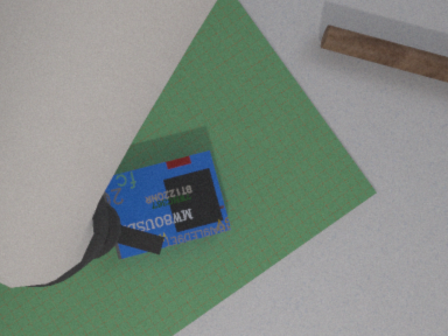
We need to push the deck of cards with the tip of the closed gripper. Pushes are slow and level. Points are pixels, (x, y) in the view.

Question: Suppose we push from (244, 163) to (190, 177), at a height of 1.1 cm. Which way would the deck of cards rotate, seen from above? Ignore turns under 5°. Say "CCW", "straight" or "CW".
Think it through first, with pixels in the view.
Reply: In the view, it goes mostly left.
The center of mass is at (164, 204).
The push's line passes above the center of mass.
Pushing left, above the center of mass, turns it counterclockwise.
Answer: CCW
